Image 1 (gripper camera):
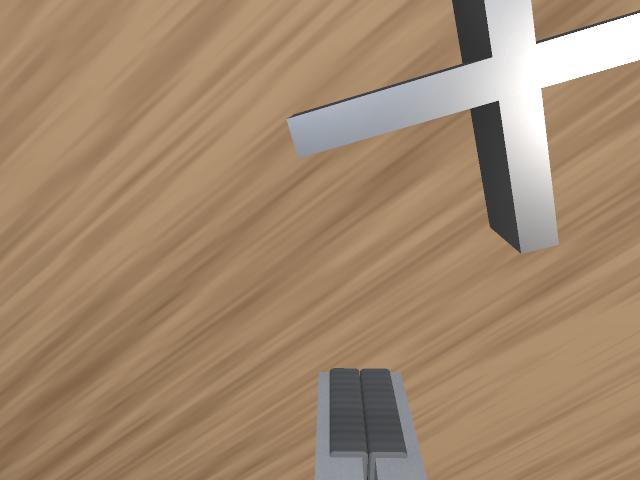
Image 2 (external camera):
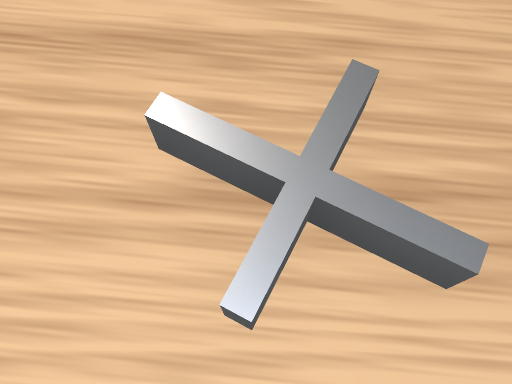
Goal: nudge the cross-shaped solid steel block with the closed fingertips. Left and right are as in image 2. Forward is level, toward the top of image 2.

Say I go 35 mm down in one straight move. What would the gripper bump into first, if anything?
Nothing
